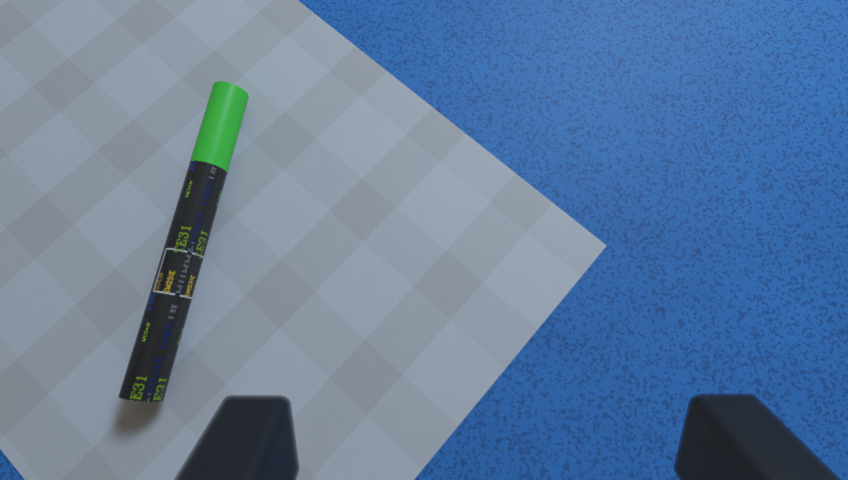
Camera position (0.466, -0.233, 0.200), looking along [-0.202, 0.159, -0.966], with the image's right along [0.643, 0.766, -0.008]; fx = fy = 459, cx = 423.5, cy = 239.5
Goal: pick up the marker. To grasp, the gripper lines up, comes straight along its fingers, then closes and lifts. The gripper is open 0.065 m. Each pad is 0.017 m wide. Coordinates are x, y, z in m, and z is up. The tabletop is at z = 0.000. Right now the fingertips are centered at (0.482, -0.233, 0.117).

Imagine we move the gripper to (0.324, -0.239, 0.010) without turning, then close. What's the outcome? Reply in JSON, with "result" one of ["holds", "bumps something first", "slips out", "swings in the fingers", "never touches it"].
{"result": "holds"}

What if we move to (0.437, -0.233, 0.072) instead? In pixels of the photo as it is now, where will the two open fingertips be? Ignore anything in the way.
(246, 280) and (475, 279)

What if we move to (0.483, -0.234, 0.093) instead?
(326, 423) and (625, 422)
